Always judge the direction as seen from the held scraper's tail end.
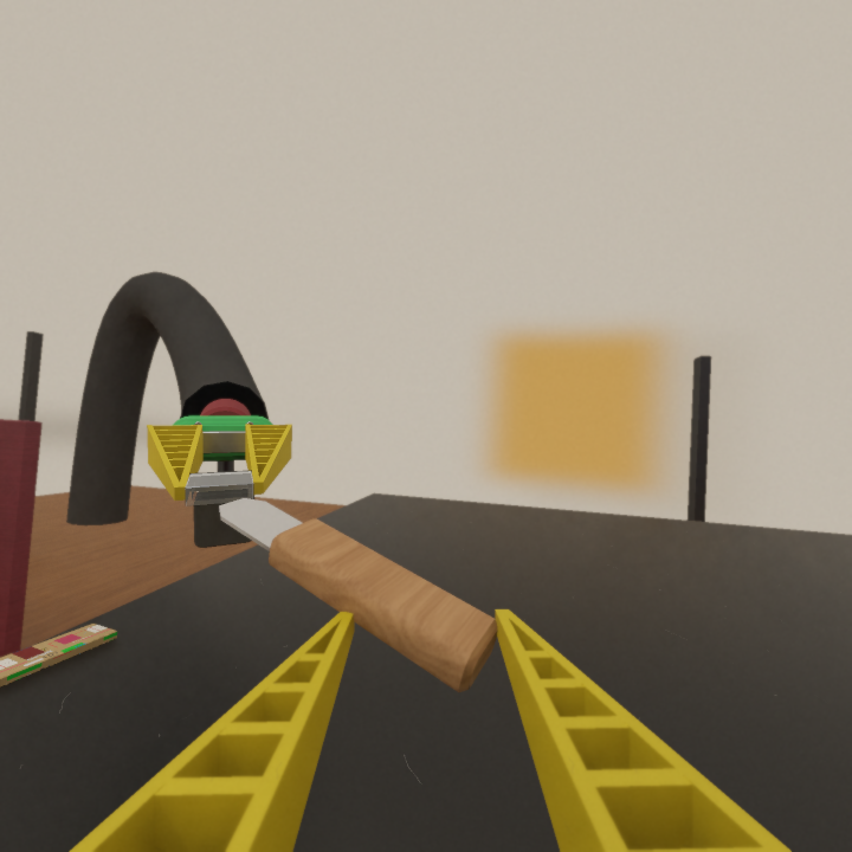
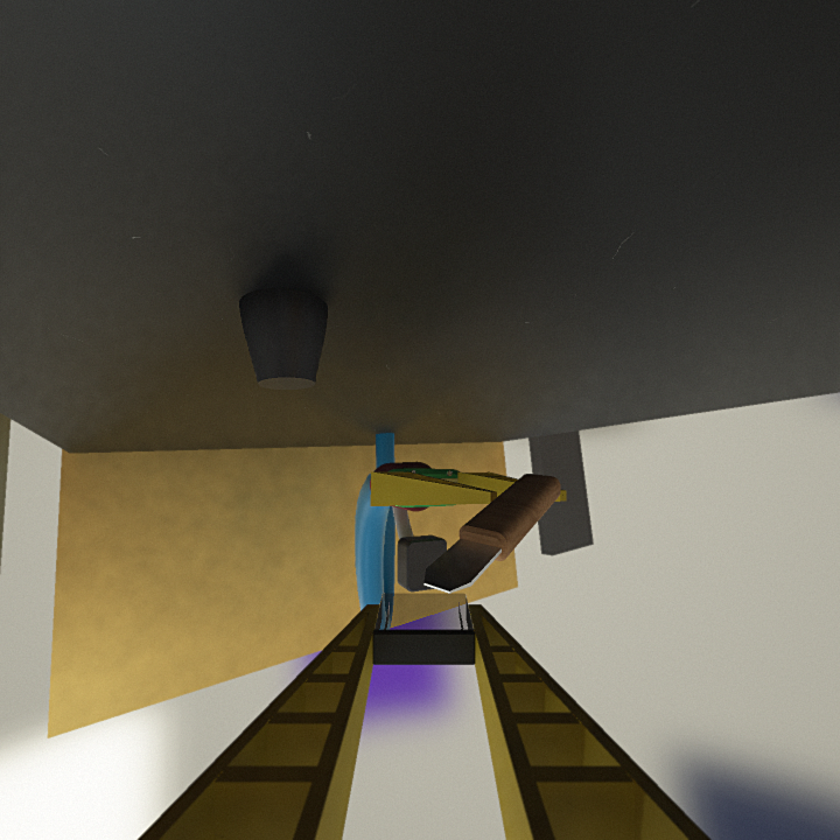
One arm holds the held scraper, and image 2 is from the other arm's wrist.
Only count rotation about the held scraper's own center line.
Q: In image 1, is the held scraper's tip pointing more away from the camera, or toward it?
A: away
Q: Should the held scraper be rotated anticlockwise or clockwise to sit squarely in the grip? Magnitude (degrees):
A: anticlockwise, 23°
